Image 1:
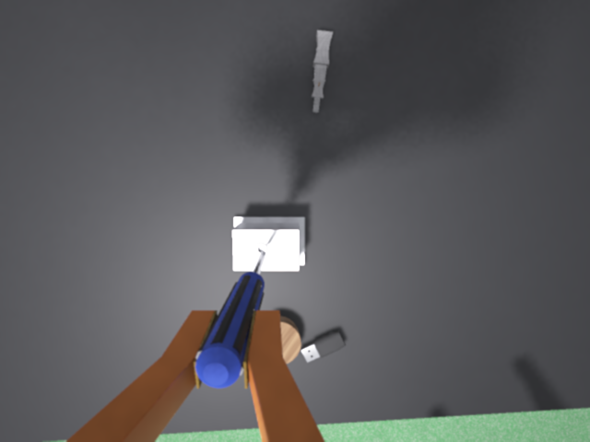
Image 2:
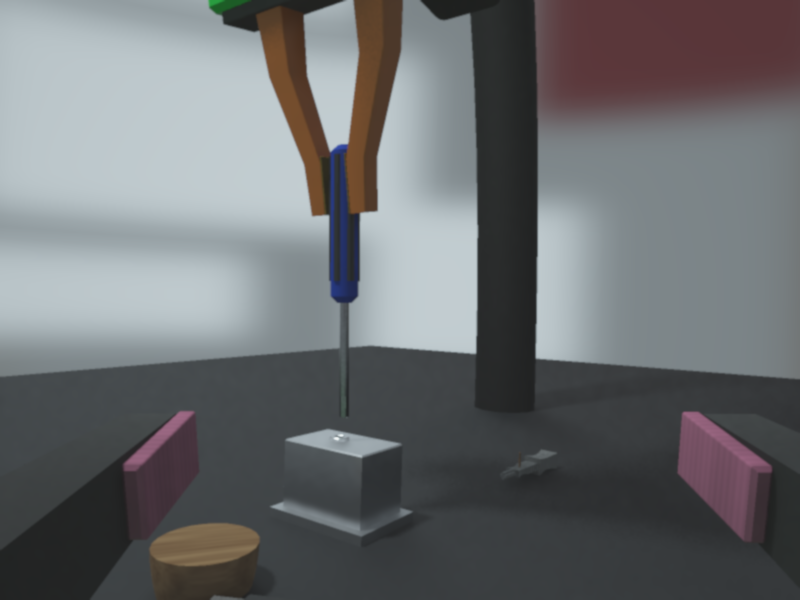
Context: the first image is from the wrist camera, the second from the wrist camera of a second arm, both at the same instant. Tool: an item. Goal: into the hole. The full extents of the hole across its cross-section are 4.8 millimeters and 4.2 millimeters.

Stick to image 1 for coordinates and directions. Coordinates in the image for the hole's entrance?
(260,249)
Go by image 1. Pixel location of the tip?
(263,253)
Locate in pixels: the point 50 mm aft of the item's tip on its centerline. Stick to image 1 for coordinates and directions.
(253,279)
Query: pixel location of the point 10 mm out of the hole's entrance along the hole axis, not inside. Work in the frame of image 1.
(259,253)
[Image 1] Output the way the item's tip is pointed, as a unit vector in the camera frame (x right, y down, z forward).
[0.01, -0.17, 0.99]
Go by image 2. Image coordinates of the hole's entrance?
(339,436)
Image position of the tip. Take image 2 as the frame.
(344,416)
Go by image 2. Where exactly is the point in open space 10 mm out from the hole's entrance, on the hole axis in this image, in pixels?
(340,414)
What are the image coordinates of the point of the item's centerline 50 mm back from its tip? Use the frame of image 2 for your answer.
(344,310)
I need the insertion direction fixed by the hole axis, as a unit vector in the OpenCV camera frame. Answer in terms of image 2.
[-0.03, 1.00, 0.00]
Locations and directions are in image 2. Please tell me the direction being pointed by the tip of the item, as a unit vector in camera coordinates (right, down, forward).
[0.00, 1.00, 0.02]
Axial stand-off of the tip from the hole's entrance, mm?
10 mm
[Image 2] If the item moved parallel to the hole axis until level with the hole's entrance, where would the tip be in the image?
(343,437)
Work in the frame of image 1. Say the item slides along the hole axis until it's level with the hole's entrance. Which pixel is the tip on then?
(264,250)
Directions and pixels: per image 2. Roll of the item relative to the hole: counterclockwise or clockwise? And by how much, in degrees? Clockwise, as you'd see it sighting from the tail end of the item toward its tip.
Can't tell exactly from this view: somewhere between 12° clockwise and 24° counterclockwise. A closer look or another angle would help.
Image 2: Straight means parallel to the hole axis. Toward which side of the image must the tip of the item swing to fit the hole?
Left
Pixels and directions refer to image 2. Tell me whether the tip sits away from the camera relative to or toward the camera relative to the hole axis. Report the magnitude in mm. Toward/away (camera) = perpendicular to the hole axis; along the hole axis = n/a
Toward, 2 mm
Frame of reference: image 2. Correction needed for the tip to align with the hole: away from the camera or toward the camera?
Away
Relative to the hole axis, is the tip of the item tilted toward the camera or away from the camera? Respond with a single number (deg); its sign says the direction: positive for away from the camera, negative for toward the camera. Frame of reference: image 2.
1
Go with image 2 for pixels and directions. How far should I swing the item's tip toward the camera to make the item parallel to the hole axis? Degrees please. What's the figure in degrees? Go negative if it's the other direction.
1
